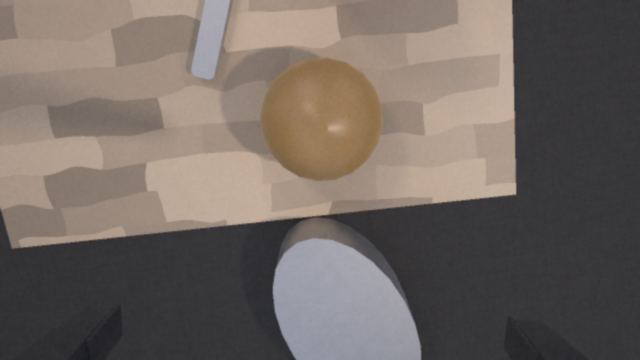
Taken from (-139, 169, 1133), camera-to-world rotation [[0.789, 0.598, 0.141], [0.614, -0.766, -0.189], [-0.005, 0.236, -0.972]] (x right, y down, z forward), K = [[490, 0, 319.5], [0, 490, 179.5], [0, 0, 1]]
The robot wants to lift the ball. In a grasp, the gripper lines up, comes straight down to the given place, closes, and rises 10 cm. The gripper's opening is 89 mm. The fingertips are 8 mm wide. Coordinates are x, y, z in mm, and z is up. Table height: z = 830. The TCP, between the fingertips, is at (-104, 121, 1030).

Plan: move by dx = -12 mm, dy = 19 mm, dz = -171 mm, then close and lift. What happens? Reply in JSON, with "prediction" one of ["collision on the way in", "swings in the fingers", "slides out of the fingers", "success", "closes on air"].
{"prediction": "success"}

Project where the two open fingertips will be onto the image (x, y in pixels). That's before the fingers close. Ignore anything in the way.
(243, 128) and (402, 133)

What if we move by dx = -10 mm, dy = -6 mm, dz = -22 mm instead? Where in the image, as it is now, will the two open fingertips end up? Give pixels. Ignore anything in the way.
(111, 271) and (433, 281)

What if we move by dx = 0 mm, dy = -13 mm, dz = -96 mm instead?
(195, 225) and (403, 232)
